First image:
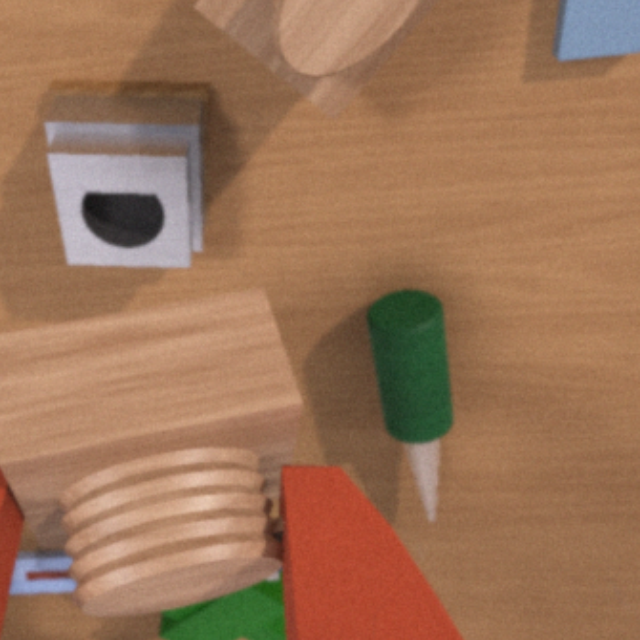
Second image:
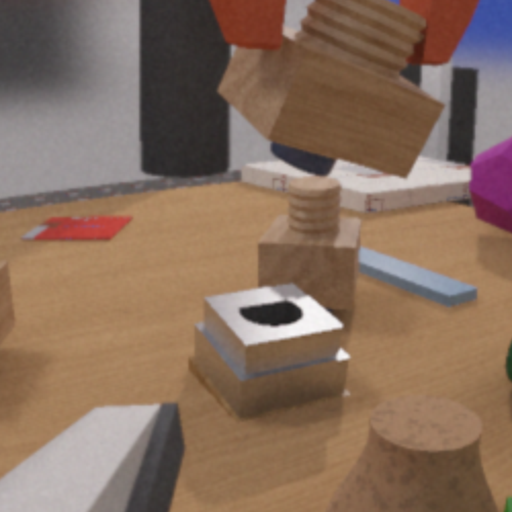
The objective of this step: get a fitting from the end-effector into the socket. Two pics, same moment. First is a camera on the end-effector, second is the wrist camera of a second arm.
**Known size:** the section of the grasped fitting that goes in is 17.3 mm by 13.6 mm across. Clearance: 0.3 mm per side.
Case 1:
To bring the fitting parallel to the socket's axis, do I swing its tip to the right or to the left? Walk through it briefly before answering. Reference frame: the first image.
Tip at (128, 332)
30 mm back along its center line: (161, 484)
If it were straight, that would be at (102, 470)
The difference has a component of 62.3 px to the right
At about 6.59 px/mm, that's 62.3 / 6.59 = 9.5 mm
Its back end leans asin(9.5 / 30) = 18° that way, so its tip points to the left
=> Right
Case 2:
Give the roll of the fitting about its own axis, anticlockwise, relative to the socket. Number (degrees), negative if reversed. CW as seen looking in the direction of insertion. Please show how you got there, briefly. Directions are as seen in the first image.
Across its tip, its midline runs from (82, 341) to (174, 324)
Matched to the socket, that would run from (82, 341) to (174, 324)
So it's rolled about 0°
=> 0
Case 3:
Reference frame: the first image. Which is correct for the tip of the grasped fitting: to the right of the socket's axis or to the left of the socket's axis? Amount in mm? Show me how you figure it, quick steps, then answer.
Tip at (128, 332), socket at (123, 214)
Gap along the axis ≈ 40.3 mm
Pushed straight in, it lands at (153, 201)
Its miss has a component of 27.6 px to the right
Scale that way ≈ 4.77 px/mm
Offset = 27.6 / 4.77 = 5.8 mm
=> 5.8 mm right
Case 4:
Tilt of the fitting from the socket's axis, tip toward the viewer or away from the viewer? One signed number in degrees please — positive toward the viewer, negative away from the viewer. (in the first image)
6
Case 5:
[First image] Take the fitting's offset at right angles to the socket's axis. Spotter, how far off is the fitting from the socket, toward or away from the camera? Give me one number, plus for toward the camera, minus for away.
+5.0 mm
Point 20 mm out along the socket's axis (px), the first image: (109, 273)
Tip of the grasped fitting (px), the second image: (299, 161)
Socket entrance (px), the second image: (271, 311)
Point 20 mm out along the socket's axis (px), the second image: (276, 242)
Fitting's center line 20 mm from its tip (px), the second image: (332, 91)
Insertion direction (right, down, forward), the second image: [-0.08, 0.89, 0.44]
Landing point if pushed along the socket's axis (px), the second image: (288, 302)
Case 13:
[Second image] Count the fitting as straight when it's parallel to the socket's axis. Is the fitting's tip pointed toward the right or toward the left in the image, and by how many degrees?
Toward the left, 19°
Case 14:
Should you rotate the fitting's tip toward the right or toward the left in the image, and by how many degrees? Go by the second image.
Toward the right, 19°
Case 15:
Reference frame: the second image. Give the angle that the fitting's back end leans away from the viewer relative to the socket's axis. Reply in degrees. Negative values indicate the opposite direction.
-1
